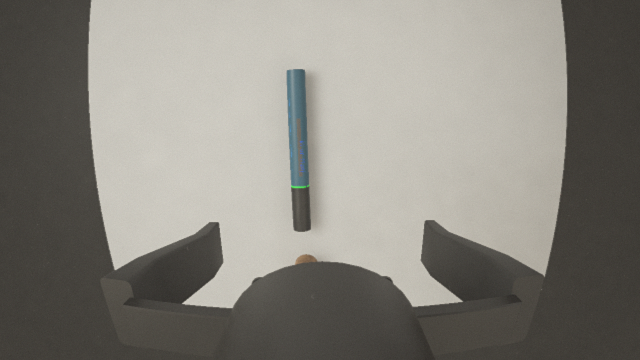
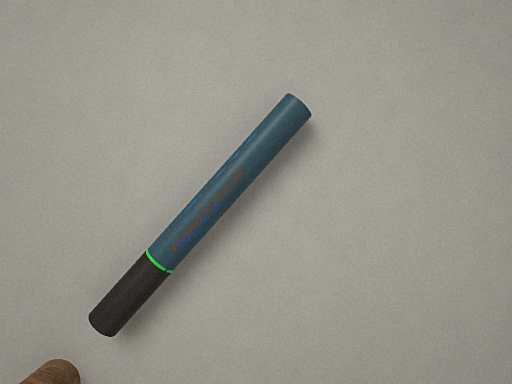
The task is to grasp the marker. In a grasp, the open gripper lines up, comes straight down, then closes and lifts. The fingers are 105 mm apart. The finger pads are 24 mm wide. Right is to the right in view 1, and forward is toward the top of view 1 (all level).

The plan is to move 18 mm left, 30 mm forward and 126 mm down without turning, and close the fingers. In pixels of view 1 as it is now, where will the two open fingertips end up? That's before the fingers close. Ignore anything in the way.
(240, 153) and (361, 151)

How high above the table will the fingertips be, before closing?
8 mm

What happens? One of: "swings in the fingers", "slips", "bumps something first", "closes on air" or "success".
success
